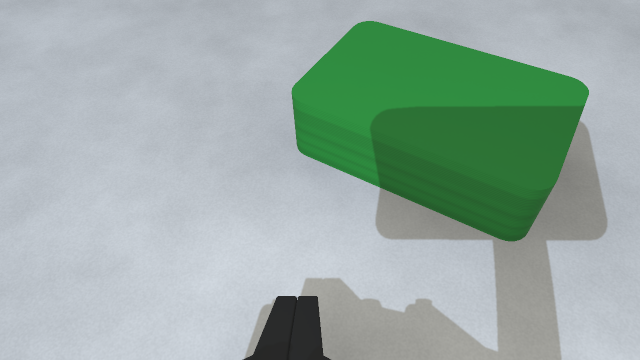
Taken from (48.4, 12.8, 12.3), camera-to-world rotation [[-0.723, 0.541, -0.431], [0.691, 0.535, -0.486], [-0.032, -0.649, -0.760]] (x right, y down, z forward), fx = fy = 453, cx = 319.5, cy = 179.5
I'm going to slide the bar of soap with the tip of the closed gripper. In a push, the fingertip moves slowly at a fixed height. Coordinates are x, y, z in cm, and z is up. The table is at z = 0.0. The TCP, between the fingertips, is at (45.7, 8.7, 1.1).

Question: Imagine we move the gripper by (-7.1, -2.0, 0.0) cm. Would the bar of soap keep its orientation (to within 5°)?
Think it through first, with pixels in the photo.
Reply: The push goes from (298, 321) to (413, 143).
In the photo, it goes mostly up.
The center of mass is at (431, 117). Projected to the push's height, it's at (430, 121).
The push's line passes through the center of mass.
Pushing up, through the center of mass, slides it with almost no turn.
Answer: Yes
